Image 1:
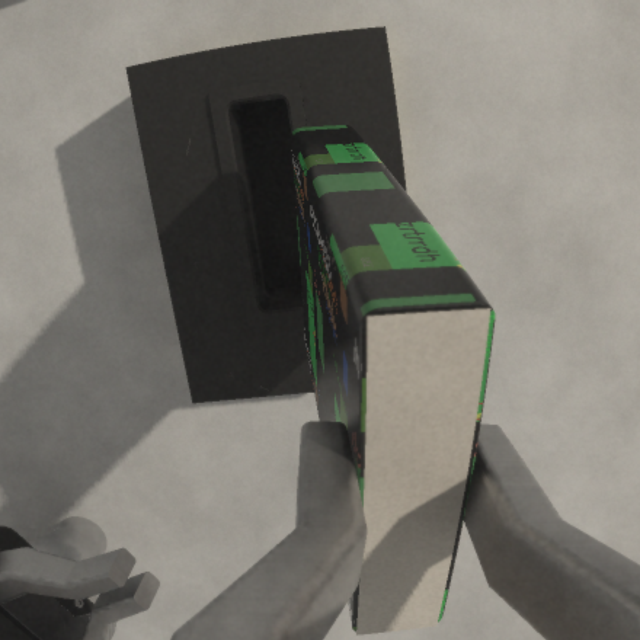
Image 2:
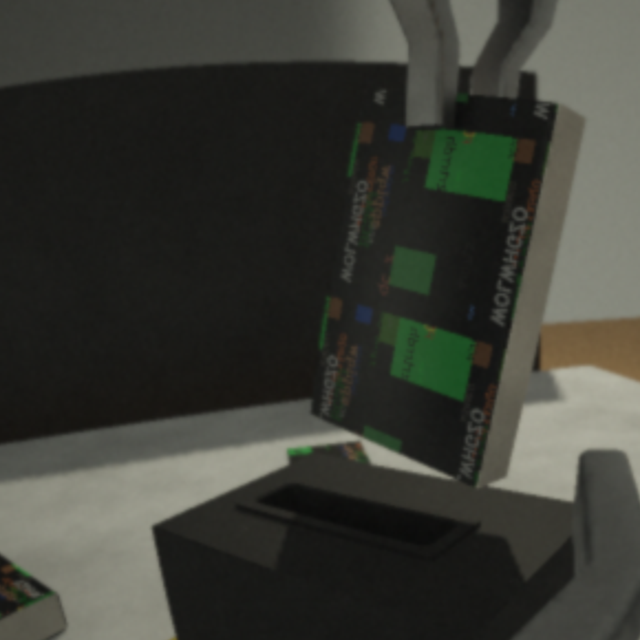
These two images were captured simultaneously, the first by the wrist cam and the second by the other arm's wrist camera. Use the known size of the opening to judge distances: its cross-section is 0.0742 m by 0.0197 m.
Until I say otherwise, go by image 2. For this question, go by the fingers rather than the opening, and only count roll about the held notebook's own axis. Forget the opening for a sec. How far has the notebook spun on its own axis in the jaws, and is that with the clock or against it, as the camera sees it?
6 degrees against the clock
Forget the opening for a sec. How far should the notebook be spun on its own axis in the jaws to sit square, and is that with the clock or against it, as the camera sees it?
6 degrees with the clock
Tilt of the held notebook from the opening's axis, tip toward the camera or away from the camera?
away
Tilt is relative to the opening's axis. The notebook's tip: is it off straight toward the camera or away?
Away, by 2°.
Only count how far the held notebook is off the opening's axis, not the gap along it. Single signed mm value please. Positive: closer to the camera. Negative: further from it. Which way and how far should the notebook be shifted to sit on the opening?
7.5
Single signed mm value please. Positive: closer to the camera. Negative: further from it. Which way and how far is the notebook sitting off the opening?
-7.5
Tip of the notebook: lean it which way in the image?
Right
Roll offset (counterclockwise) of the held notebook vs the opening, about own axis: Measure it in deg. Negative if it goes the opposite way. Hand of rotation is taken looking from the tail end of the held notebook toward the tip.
-4
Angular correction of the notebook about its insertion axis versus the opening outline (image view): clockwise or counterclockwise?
counterclockwise
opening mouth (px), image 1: (272, 206)
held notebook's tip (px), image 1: (328, 241)
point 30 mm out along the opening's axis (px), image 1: (264, 220)
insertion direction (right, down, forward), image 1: [0.13, -0.46, 0.88]
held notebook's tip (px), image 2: (402, 443)
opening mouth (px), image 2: (349, 510)
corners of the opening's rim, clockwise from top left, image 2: (252, 500), (289, 482), (460, 521), (426, 545)
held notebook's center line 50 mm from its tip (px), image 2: (429, 297)
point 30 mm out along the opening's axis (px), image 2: (342, 424)
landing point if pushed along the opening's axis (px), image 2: (405, 498)
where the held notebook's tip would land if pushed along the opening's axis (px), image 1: (328, 229)
